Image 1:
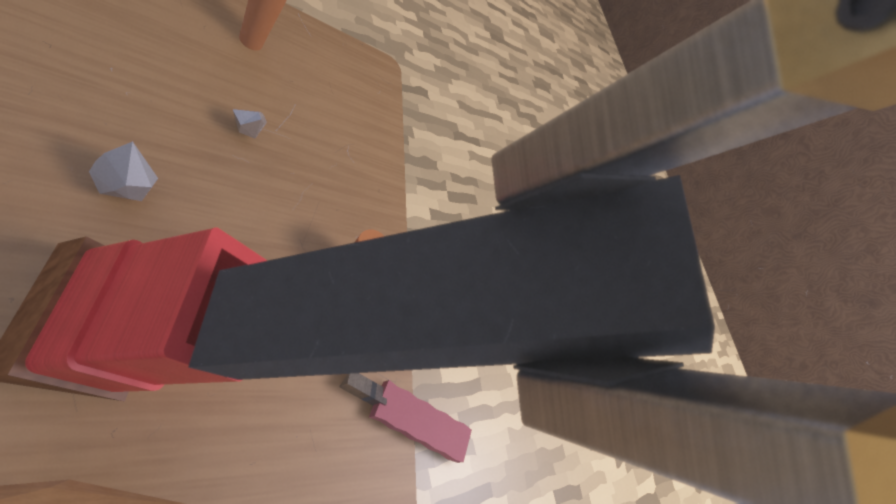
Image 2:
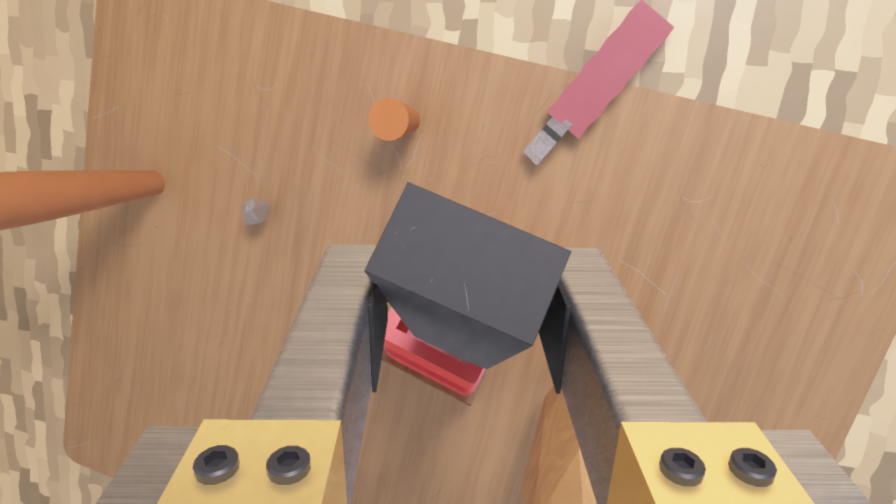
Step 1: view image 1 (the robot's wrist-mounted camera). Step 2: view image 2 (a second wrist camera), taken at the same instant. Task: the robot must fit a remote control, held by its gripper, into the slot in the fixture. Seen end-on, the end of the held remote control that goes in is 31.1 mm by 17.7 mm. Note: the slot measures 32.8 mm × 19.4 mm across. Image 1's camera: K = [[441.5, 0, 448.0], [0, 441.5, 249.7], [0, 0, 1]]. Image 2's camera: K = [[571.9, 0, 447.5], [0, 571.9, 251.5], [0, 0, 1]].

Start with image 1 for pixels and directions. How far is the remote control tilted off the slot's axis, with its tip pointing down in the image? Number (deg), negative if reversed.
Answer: 1

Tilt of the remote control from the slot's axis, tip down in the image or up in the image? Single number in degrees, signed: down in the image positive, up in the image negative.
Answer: 1

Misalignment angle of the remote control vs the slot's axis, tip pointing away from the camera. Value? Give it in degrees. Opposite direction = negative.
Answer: 3

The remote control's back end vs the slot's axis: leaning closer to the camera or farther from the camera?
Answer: Closer

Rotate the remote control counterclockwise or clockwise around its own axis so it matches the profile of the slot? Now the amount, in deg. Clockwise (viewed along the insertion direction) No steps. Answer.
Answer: 3° clockwise

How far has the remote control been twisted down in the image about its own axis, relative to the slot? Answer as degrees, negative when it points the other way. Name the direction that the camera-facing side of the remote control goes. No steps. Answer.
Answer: 3

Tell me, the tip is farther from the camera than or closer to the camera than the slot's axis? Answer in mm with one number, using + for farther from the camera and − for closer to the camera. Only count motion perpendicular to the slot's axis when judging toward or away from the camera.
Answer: -3.4

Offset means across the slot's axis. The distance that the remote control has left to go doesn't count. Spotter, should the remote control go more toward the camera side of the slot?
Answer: No

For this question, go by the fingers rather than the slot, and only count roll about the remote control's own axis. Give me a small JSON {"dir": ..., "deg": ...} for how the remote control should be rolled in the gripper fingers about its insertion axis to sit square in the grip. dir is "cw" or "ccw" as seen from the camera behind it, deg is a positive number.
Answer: {"dir": "ccw", "deg": 24}

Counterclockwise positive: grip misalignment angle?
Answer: -24°
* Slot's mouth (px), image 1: [228, 304]
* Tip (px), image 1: [228, 325]
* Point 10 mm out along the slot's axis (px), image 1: [251, 301]
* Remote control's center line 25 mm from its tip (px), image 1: [285, 317]
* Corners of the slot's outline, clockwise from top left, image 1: [221, 247], [262, 273], [235, 361], [185, 342]
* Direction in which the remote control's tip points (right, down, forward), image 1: [-0.90, 0.16, 0.41]
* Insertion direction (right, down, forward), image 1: [-0.92, 0.14, 0.36]
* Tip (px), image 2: [459, 332]
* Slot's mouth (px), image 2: [442, 325]
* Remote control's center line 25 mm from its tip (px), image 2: [460, 326]
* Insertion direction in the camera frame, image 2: [-0.01, 0.29, 0.96]
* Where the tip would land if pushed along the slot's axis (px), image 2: [459, 333]
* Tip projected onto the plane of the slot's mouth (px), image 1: [221, 325]

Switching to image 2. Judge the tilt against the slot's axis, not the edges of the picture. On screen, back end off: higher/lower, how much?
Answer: Lower, 3°

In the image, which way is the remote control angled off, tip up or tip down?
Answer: Tip up
